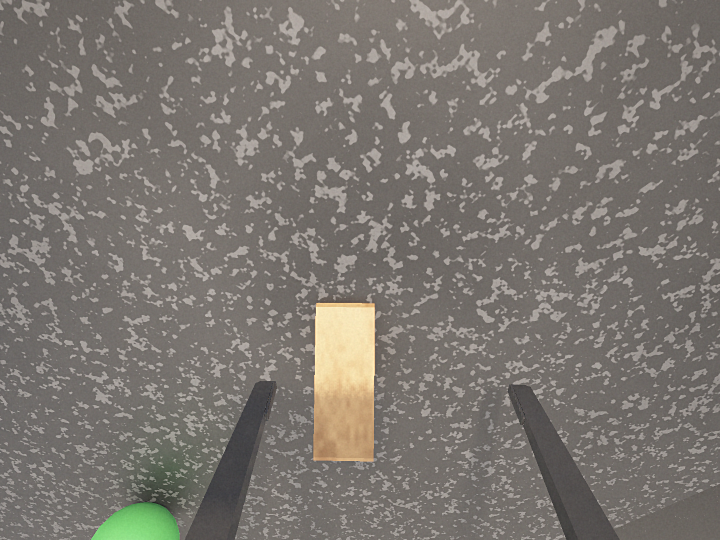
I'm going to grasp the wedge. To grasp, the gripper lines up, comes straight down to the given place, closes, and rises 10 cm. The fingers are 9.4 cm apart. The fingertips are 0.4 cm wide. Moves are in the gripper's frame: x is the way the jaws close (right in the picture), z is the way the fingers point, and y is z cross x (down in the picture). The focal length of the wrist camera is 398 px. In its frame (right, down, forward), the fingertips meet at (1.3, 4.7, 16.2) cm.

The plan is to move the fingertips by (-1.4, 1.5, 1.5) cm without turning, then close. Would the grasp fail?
No.

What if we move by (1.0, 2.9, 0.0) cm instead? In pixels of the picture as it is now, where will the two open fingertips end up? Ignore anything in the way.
(306, 431) and (520, 434)

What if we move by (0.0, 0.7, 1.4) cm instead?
(284, 372) and (495, 375)
